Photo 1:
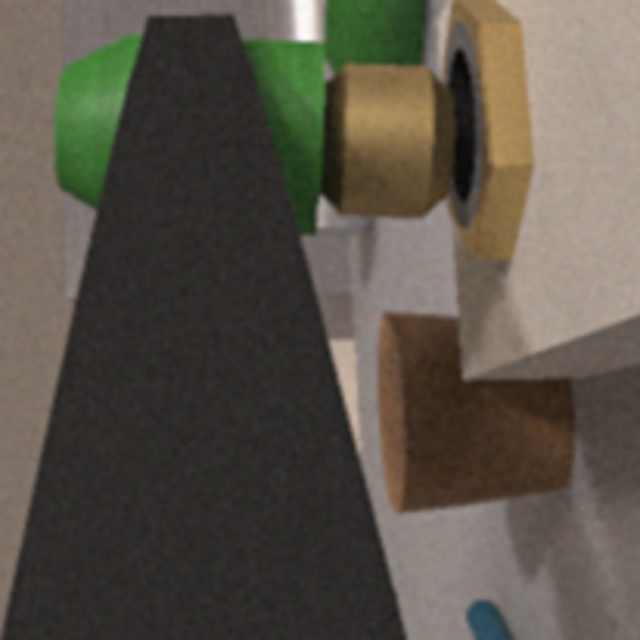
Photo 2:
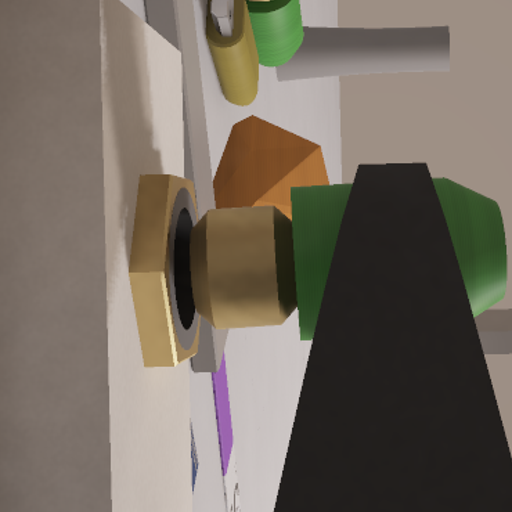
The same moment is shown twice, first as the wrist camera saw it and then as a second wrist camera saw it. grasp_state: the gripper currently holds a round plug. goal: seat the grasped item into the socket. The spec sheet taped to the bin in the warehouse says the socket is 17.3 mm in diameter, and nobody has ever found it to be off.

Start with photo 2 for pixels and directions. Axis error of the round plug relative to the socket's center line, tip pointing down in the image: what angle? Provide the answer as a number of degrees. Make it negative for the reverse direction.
2.5
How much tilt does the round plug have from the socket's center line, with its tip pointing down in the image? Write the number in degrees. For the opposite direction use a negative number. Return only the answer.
2.5
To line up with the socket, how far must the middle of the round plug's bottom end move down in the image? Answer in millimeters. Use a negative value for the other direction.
-0.3
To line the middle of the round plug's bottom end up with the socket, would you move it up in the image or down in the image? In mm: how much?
Up, 0.3 mm
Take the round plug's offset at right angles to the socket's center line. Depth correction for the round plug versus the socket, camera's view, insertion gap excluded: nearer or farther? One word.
farther
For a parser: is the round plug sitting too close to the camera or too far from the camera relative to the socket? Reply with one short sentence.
It is too close to the camera.
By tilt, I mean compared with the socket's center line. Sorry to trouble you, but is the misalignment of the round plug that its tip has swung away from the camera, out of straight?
No
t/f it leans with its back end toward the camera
false
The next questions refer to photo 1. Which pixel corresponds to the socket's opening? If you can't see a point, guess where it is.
[461, 125]
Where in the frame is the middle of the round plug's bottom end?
[447, 144]
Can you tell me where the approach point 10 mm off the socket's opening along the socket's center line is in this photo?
[370, 127]
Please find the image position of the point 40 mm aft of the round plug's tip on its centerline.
[87, 128]
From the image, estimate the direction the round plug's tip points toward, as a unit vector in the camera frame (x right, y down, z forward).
[1.00, 0.04, -0.08]
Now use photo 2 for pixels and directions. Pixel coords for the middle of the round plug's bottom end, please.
[195, 270]
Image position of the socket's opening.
[186, 268]
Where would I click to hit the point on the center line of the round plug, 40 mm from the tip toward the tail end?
[479, 251]
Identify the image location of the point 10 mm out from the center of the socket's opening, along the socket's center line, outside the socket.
[256, 266]
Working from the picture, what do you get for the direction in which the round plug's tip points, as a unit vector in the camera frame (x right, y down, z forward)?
[-1.00, 0.07, -0.06]
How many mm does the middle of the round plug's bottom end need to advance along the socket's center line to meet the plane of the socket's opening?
1.7 mm
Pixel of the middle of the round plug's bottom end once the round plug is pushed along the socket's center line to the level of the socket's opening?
[182, 270]
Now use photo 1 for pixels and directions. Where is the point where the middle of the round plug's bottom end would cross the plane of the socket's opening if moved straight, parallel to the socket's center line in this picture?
[463, 143]
